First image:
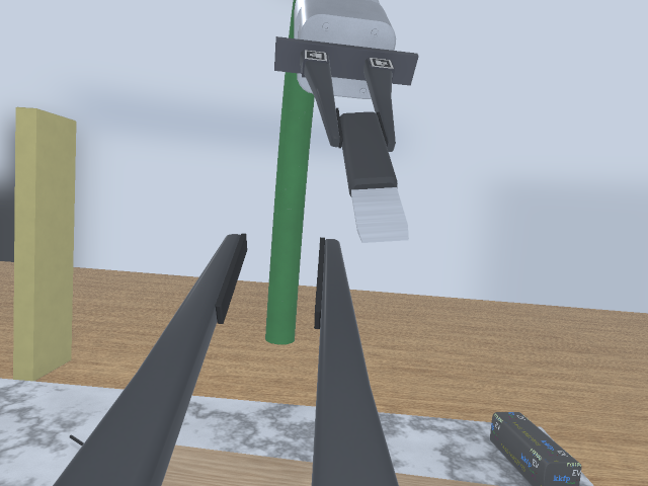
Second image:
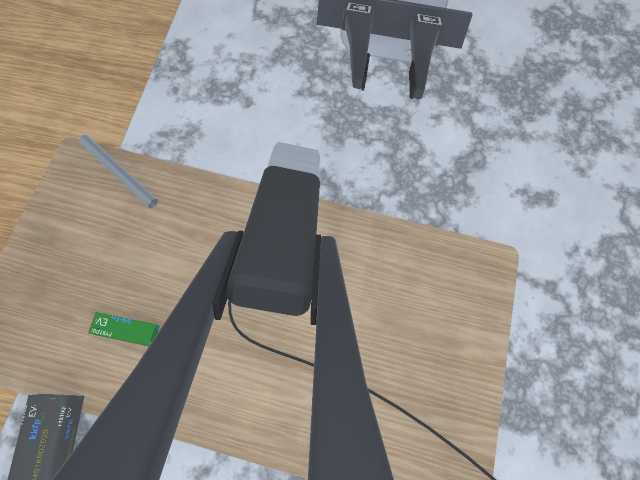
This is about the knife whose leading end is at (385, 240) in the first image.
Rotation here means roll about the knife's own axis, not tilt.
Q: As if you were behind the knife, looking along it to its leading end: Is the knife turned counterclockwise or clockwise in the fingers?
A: clockwise
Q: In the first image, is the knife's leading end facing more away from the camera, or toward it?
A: toward
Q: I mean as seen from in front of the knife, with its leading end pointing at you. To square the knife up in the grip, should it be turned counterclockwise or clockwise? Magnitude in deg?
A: 10° clockwise
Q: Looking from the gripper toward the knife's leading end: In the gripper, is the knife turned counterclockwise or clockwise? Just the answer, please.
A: clockwise
